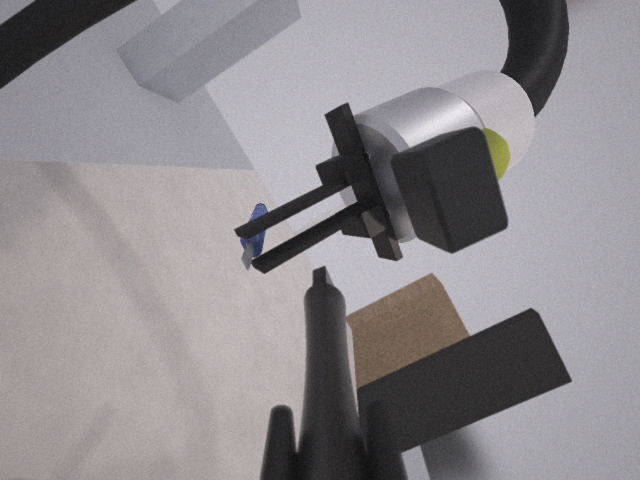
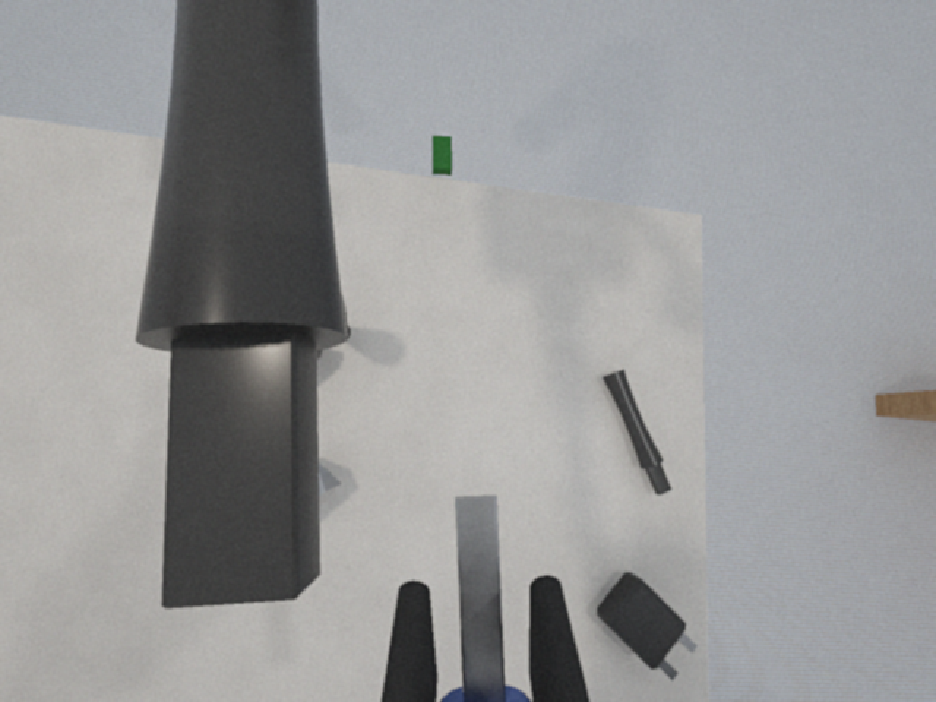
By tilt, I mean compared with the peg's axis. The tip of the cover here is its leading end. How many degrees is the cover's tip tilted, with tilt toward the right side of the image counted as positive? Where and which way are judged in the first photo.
7°
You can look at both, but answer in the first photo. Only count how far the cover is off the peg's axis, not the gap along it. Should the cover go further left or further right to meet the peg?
left
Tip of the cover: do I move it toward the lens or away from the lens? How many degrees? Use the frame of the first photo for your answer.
Away from the lens, 4°
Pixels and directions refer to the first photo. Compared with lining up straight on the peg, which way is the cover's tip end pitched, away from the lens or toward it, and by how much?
Toward the lens, 4°
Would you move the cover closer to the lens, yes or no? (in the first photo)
Yes
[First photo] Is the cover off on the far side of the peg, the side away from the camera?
Yes
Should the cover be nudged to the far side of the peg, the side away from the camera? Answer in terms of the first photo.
No
